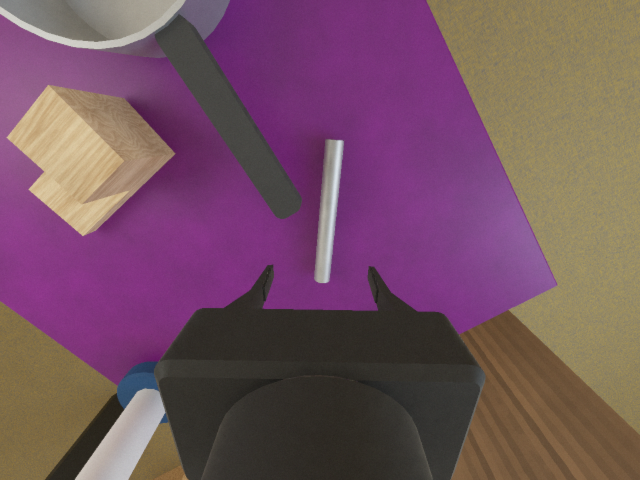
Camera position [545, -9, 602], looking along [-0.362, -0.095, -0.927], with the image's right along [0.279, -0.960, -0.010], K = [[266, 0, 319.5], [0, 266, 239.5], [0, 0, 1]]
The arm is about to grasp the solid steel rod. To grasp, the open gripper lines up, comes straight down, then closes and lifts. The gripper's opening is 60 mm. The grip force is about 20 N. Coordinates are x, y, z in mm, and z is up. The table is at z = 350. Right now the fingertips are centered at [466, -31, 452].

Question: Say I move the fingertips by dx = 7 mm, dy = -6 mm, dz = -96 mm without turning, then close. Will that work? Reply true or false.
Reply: true

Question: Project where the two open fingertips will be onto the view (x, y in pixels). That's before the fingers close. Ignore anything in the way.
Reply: [298, 218] and [360, 219]

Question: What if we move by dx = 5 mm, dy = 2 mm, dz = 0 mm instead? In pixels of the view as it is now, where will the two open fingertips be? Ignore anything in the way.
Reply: [272, 263] and [367, 265]

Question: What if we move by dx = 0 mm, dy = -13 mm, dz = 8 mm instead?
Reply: [291, 282] and [389, 283]

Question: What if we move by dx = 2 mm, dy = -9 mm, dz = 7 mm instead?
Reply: [286, 277] and [384, 278]

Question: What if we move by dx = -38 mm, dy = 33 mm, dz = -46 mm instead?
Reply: [234, 273] and [305, 274]
